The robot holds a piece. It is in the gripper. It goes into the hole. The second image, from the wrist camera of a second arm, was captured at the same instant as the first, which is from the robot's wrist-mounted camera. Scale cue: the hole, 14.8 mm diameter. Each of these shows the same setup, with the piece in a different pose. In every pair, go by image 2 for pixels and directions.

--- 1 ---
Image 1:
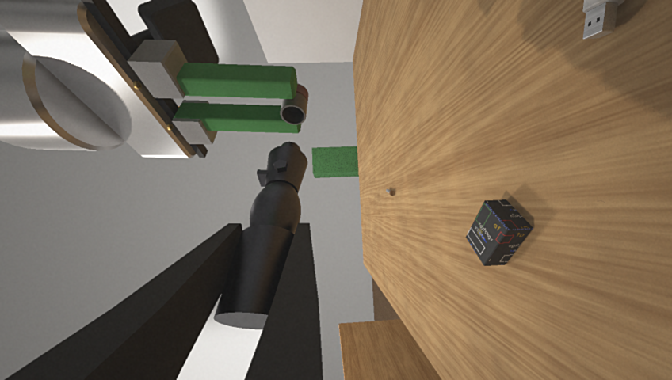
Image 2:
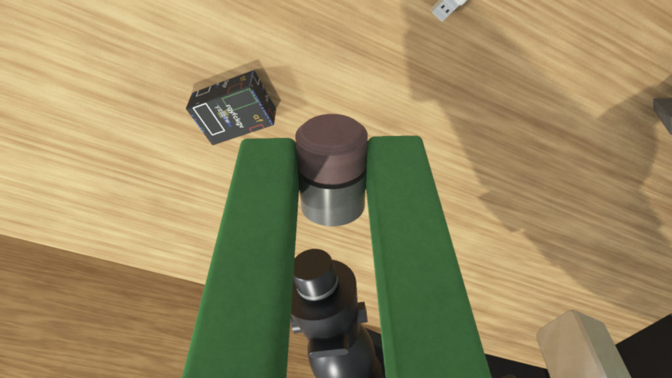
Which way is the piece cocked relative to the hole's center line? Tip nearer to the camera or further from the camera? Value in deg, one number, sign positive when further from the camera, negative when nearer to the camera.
1

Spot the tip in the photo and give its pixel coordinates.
(310, 263)

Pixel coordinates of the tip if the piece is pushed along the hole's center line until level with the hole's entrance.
(306, 205)

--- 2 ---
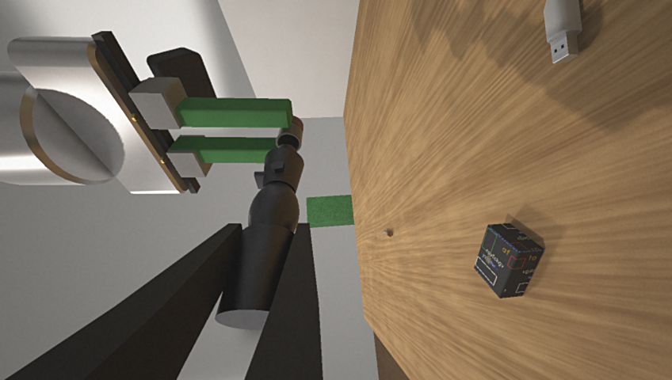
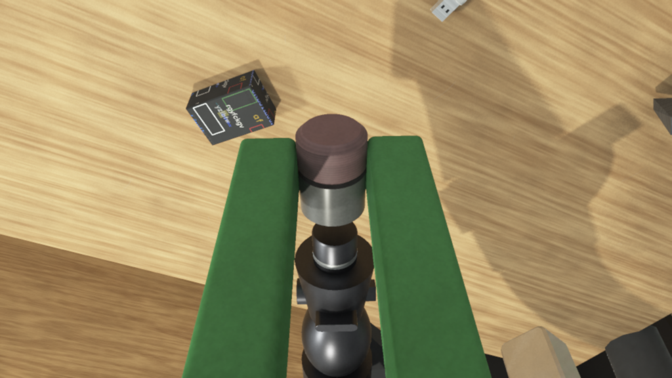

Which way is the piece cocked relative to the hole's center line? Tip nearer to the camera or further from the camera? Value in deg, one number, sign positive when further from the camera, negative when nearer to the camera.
0

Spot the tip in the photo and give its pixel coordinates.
(334, 230)

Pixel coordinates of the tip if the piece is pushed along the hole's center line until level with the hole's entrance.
(334, 205)

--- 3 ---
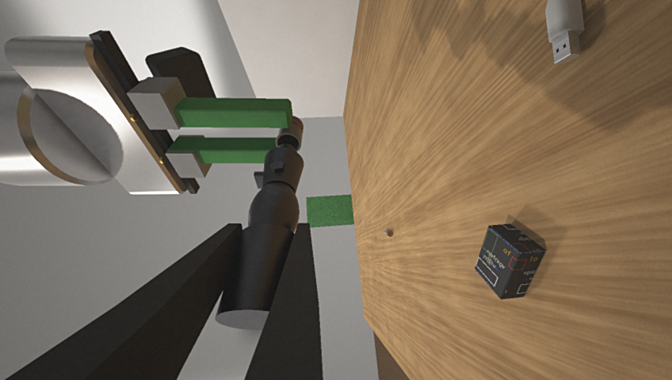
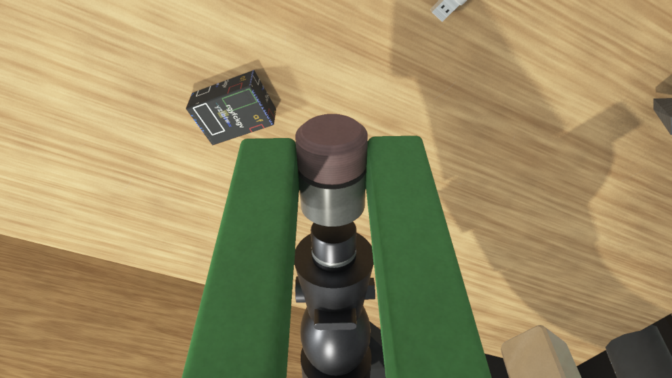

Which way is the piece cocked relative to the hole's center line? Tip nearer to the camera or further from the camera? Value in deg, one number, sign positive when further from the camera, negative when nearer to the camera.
0

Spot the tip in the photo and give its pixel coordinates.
(333, 227)

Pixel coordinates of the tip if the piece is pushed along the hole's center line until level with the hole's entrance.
(333, 205)

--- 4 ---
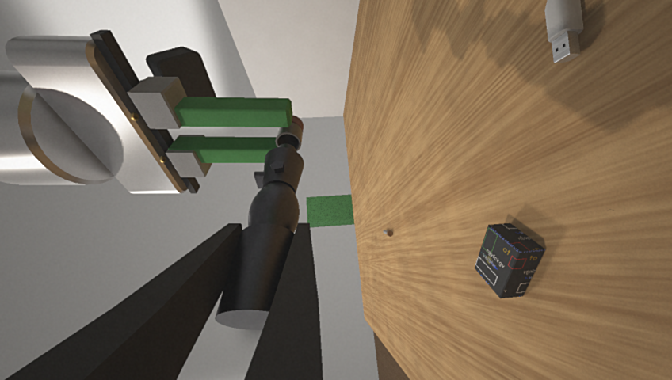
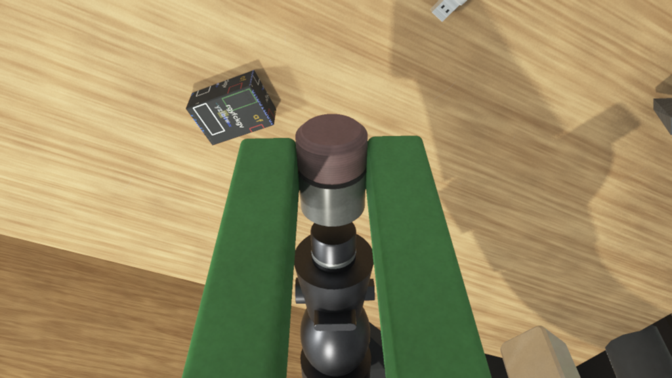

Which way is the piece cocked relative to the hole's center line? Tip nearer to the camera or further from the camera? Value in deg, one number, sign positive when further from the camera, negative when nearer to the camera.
0

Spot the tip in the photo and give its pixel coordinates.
(333, 229)

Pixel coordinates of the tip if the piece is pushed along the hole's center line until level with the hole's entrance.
(332, 205)

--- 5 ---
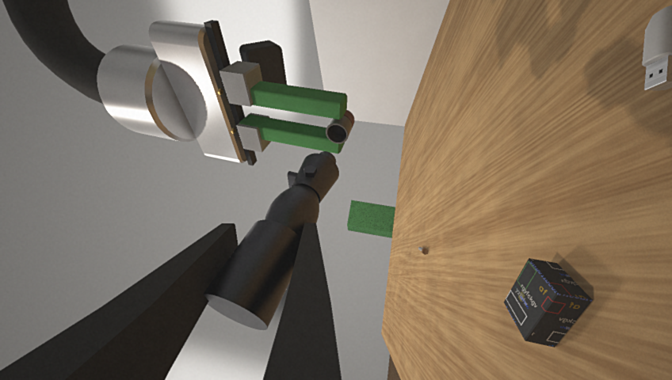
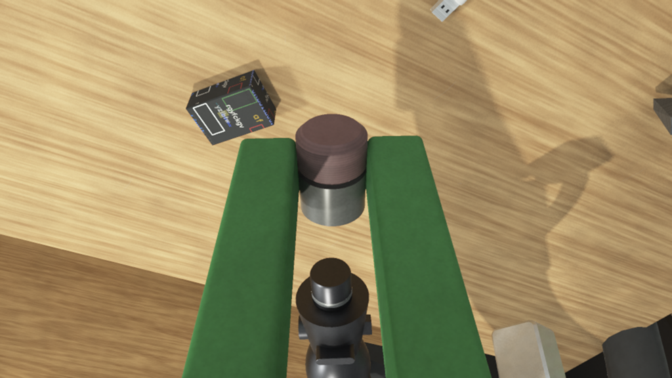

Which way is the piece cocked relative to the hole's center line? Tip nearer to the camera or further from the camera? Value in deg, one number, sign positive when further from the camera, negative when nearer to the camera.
3

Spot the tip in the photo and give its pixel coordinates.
(330, 271)

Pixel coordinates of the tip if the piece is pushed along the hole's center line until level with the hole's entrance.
(328, 201)

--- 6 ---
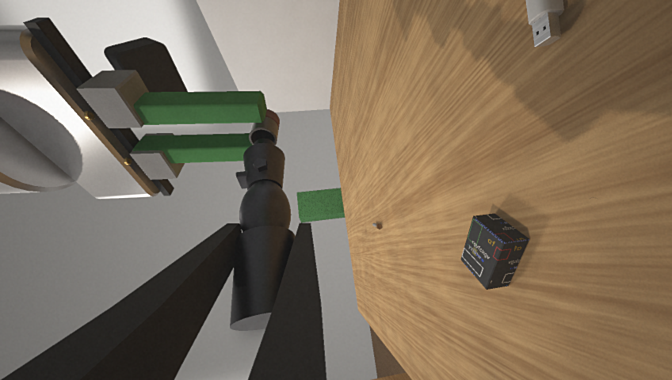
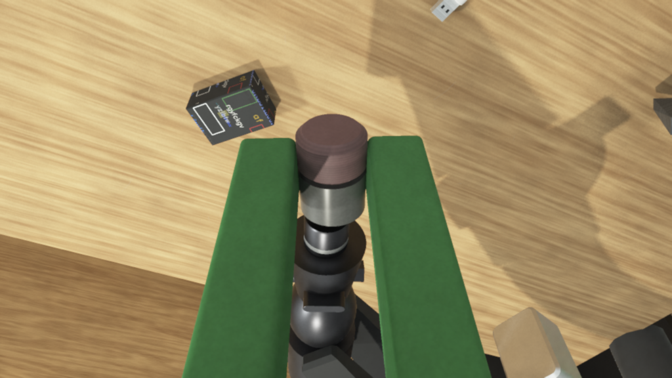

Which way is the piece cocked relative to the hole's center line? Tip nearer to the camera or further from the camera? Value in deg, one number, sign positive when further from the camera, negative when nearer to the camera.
-7

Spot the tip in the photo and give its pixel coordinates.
(327, 215)

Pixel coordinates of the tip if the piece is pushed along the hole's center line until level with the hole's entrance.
(326, 202)
